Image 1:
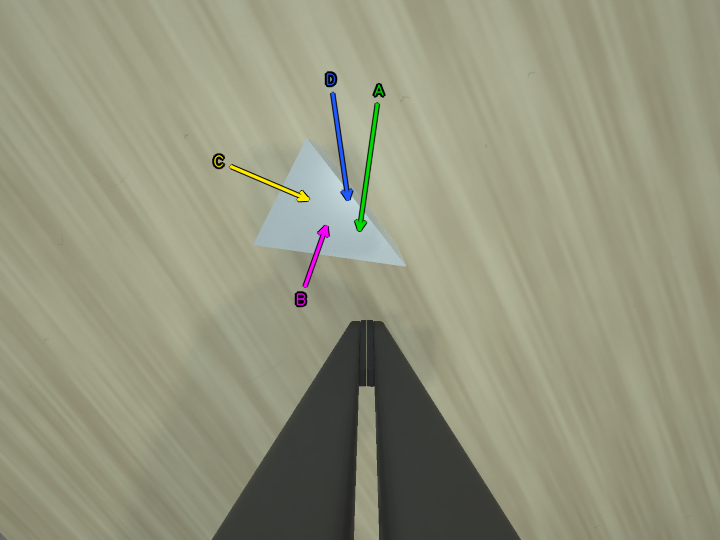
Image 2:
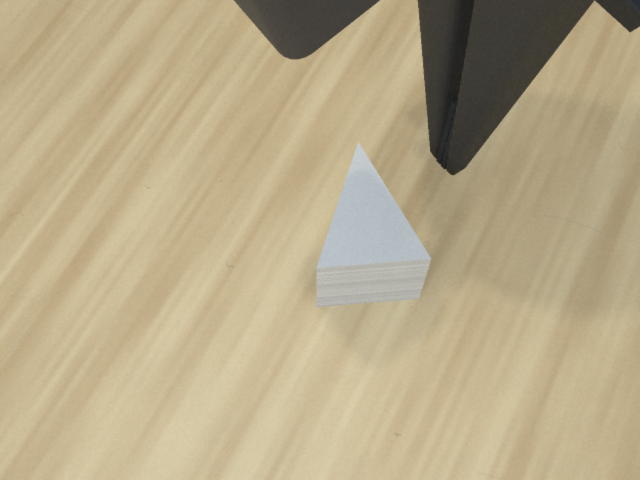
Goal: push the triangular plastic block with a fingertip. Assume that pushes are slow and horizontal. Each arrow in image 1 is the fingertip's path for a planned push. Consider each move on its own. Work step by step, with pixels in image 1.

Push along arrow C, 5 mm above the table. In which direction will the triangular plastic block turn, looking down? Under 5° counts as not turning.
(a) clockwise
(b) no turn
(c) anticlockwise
Center of mass: [328, 212]
Path: [231, 166] to [307, 199]
The line of the push goes through the center of mass.
That leaves almost no lever to turn it.
Answer: b

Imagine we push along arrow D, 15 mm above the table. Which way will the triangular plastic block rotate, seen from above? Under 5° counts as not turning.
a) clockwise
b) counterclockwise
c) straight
Center of mass: [328, 212]
Path: [332, 93] to [348, 199]
Looking along the push, its line passes 7 mm left of the center of mass.
The fingertip meets that side 60° from head-on, so it slides along it, and the force ends up near the center of mass.
Answer: c
